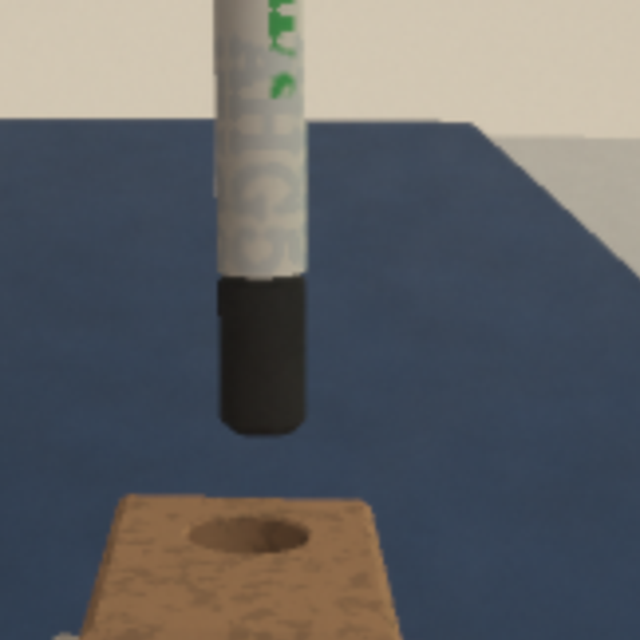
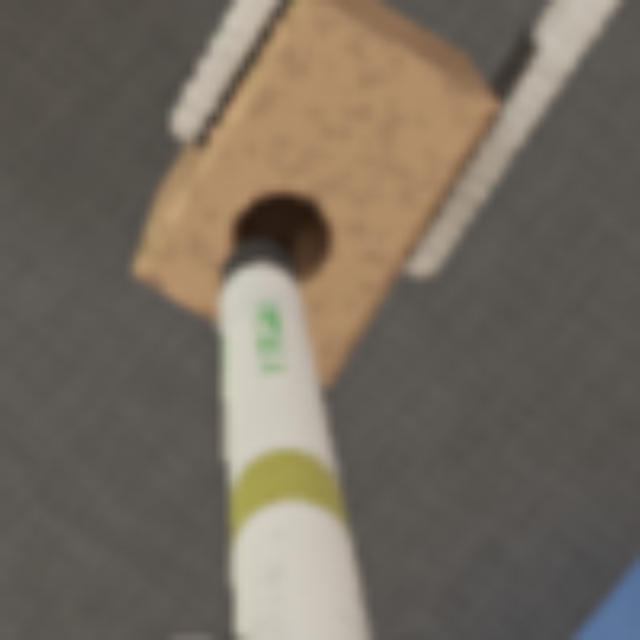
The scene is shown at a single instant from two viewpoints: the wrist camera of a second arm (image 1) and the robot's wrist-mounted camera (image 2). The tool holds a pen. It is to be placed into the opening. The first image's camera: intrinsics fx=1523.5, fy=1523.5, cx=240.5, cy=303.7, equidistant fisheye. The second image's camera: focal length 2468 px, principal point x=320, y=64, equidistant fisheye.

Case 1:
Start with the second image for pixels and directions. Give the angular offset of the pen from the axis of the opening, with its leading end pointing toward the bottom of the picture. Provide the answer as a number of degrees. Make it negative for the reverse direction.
0
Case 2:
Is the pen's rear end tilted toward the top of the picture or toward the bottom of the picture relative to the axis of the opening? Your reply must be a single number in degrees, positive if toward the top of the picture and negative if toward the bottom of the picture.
0
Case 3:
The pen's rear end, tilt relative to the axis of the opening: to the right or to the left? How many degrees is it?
Right, 2°
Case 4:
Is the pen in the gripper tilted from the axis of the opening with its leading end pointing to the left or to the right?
Left
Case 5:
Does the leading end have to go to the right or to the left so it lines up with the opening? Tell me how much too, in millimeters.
Right, 2.5 mm
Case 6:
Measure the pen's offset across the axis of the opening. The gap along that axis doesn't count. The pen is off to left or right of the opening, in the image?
Left
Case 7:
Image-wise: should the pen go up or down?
Up
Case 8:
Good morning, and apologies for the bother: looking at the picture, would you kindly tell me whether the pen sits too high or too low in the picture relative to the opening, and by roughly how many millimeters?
Too low, by 1.9 mm
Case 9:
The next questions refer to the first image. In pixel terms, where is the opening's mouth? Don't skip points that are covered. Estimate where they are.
x=248, y=532
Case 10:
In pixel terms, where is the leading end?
x=263, y=428
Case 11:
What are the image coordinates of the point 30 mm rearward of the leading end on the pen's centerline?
x=259, y=84
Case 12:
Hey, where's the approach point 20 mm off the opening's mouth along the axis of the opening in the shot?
x=253, y=307
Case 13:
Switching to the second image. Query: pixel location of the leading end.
x=257, y=275
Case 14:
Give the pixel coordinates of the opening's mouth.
x=282, y=241
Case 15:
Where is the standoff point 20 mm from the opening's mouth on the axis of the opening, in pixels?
x=281, y=278
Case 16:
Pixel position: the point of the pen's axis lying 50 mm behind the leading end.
x=272, y=398
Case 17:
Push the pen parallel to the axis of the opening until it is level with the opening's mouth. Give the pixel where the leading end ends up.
x=258, y=259
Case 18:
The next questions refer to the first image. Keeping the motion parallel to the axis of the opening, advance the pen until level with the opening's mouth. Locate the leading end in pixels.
x=261, y=522
